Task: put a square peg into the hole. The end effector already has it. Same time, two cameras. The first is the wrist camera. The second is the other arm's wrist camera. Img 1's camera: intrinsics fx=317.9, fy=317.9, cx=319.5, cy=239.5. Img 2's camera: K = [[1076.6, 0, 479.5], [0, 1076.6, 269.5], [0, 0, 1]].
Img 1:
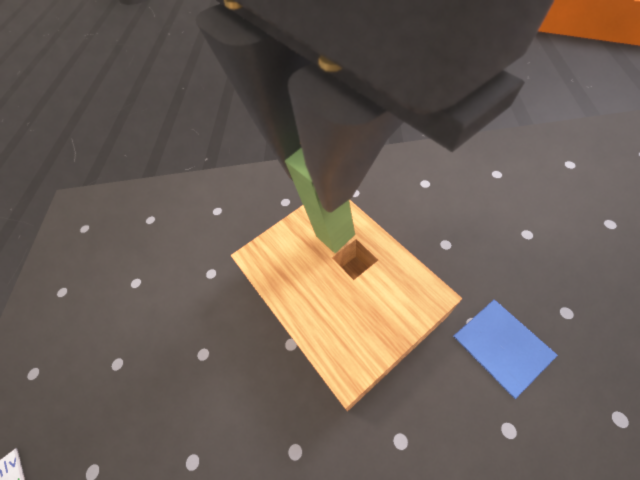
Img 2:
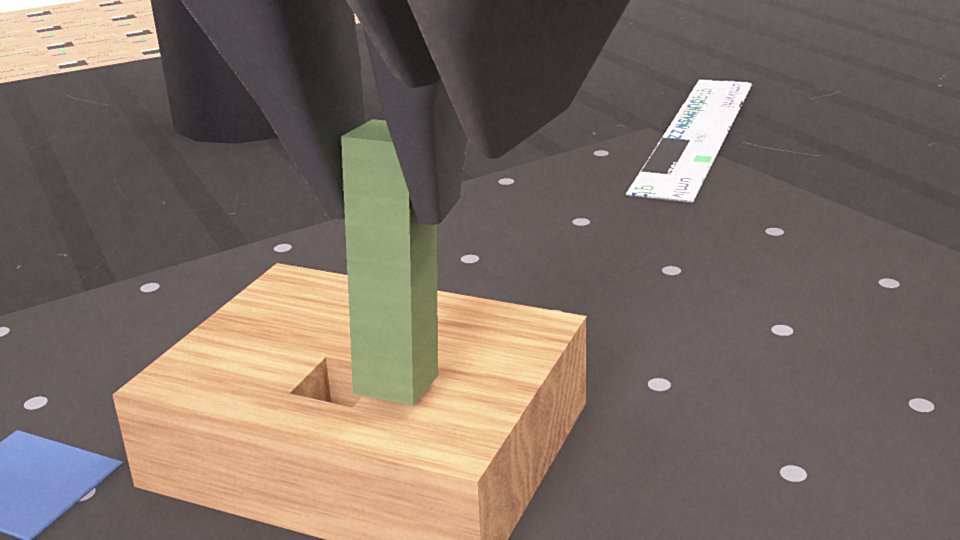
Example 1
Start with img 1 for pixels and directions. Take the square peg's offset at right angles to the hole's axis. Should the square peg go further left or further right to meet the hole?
right
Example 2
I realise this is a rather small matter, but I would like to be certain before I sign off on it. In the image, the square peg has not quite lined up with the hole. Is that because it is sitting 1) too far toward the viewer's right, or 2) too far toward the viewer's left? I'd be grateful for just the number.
2
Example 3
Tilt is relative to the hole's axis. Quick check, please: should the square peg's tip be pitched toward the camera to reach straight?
Yes
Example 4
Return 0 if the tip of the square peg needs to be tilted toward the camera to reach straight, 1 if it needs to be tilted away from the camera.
0
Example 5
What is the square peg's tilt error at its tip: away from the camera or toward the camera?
The tip is off by 3° away from the camera.
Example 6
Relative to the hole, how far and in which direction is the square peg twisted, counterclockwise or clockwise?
It's twisted 3° counterclockwise.
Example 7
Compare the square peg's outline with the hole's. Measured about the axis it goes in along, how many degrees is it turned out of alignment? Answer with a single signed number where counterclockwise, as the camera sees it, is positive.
+3 degrees
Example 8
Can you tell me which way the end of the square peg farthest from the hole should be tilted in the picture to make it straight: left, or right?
Right
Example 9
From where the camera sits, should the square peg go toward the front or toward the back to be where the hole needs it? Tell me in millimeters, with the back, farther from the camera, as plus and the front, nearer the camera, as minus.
-12 mm
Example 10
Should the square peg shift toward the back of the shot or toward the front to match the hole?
Toward the front
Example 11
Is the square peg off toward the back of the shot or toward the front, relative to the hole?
Toward the back
